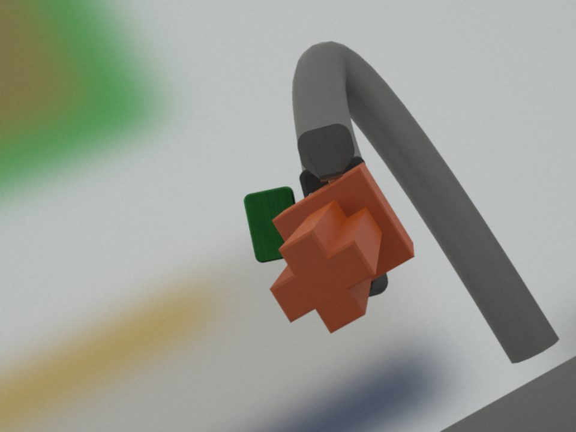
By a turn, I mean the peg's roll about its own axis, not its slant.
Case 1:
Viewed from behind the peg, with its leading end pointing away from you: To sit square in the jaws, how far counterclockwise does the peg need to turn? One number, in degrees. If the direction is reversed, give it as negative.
+17.1

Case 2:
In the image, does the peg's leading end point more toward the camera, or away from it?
toward
